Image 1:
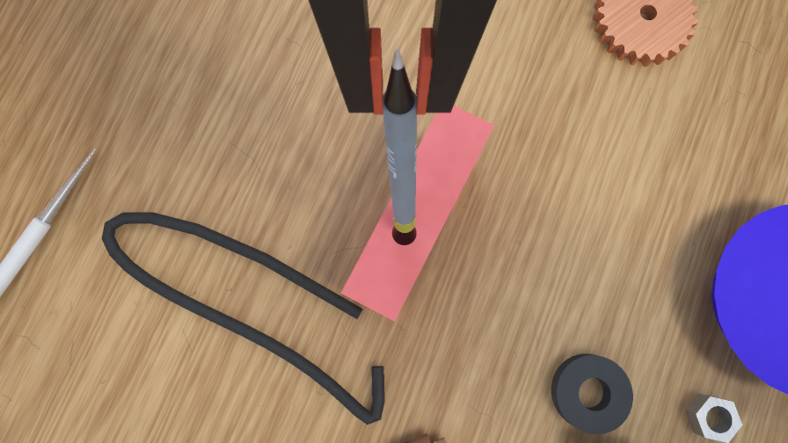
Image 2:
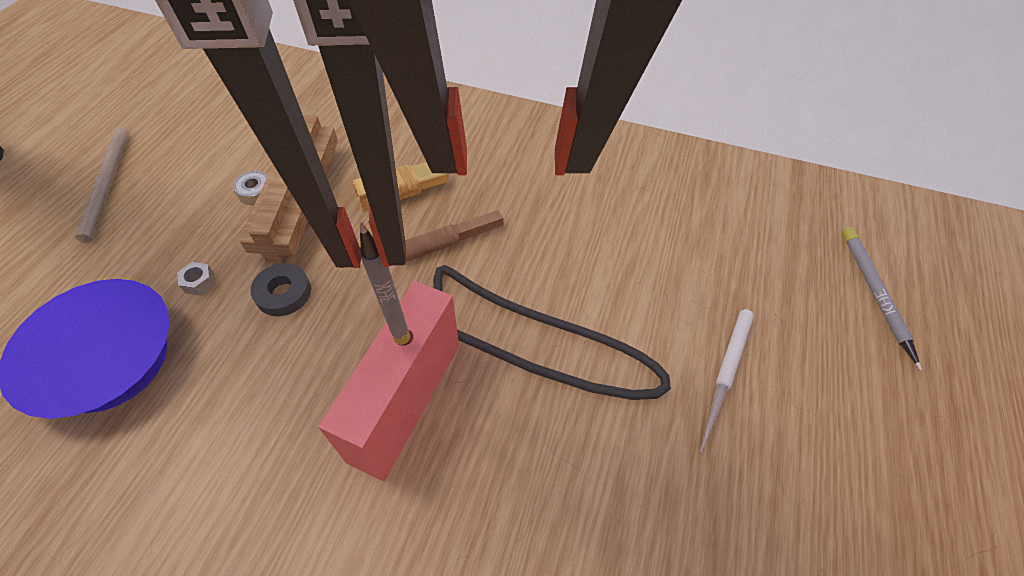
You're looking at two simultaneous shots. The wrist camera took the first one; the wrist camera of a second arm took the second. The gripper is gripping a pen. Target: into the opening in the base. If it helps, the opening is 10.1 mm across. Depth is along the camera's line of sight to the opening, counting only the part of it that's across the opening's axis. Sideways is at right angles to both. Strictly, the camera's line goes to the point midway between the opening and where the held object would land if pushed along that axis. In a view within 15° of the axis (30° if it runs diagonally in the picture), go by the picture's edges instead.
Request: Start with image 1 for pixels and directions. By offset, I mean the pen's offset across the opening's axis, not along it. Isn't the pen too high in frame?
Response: Yes

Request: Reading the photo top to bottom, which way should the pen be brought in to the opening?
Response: Toward the bottom

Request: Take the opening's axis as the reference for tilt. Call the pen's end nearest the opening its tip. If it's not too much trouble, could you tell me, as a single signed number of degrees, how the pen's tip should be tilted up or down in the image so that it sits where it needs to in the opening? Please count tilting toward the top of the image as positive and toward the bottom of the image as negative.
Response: +10°

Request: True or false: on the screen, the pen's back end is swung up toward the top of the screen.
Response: True

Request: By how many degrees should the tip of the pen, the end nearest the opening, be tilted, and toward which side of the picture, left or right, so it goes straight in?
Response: 2° to the left
